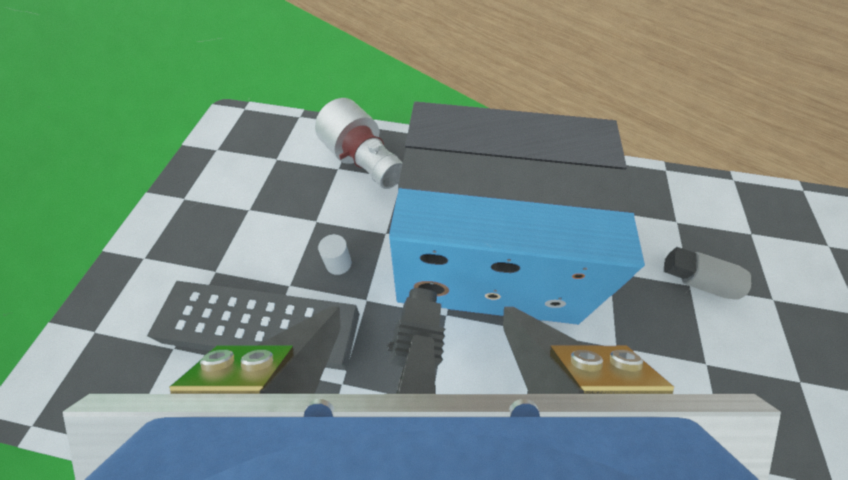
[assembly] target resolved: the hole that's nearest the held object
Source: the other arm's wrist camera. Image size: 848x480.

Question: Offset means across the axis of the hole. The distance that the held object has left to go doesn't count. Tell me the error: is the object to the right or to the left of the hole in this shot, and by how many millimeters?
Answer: To the left, 3.0 millimeters
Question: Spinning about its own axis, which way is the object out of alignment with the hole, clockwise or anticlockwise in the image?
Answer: It's out clockwise.
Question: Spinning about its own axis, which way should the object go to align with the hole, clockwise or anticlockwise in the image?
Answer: It should go anticlockwise.
